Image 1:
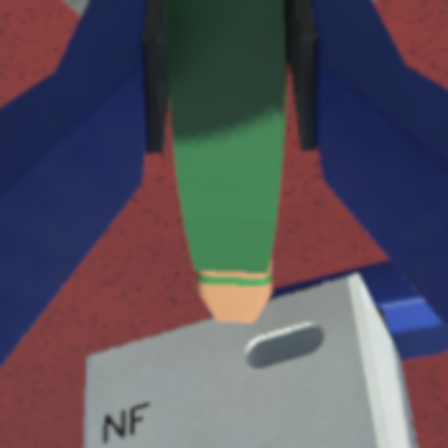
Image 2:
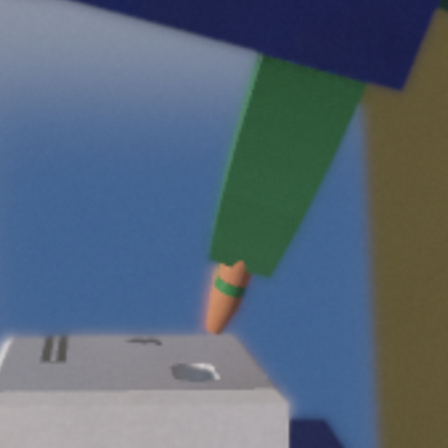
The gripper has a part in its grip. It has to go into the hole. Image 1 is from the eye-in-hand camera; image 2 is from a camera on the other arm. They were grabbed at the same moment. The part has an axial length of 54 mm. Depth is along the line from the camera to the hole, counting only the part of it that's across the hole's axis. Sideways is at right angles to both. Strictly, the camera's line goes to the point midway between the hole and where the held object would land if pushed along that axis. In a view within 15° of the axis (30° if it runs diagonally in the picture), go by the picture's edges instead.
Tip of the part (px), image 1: (235, 316)
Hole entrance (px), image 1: (284, 345)
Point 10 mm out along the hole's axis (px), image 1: (249, 283)
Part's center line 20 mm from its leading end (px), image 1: (231, 135)
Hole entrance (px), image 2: (193, 372)
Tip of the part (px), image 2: (214, 322)
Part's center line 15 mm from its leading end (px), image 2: (273, 163)
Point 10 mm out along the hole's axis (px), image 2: (194, 251)
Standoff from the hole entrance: 4 mm
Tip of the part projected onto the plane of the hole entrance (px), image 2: (214, 364)
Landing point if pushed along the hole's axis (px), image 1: (247, 338)
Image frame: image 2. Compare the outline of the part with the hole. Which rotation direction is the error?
Clockwise
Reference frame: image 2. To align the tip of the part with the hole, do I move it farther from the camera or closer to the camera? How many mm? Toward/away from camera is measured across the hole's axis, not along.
4 mm closer
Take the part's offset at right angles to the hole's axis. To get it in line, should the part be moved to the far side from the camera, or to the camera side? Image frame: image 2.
To the camera side, 4 mm.
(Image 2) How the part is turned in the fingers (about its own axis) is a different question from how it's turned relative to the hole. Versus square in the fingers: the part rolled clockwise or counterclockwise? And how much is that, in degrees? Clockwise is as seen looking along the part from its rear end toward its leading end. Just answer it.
6° clockwise
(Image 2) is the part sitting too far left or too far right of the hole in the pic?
too far right
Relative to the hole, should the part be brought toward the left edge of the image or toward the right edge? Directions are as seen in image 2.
It should be brought toward the left edge.
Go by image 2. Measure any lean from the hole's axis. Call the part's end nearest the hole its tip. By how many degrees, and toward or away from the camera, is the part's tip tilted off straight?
19 degrees, away from the camera.
